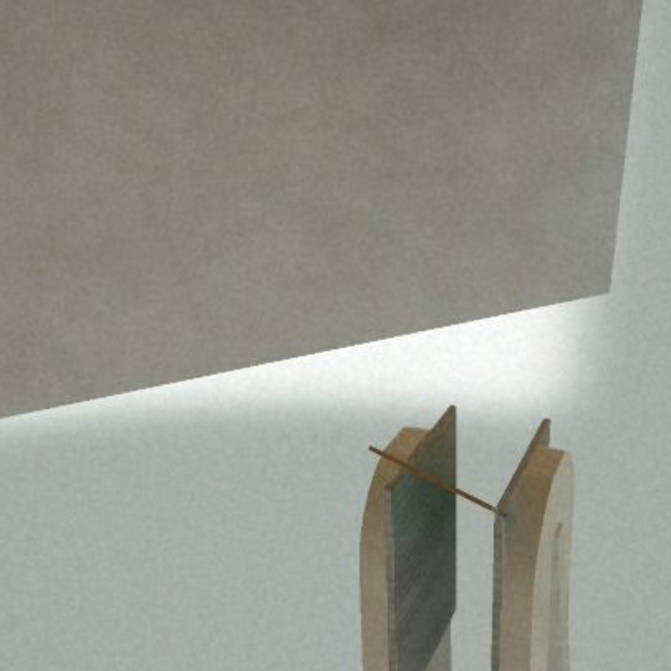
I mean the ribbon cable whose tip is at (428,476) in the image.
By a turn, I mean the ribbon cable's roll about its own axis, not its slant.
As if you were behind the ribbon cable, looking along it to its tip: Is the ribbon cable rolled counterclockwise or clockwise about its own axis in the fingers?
counterclockwise

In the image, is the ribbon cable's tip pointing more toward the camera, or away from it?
toward
